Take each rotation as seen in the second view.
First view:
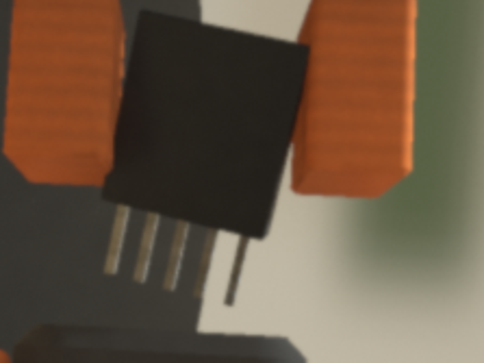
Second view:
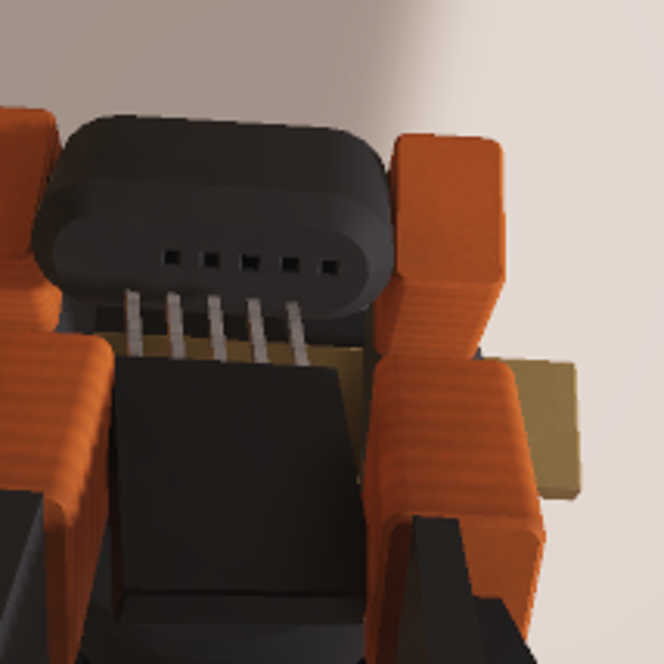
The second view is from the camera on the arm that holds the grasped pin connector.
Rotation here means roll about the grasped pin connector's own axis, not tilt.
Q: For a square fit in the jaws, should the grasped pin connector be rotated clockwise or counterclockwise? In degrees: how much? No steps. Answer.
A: 12 deg counterclockwise
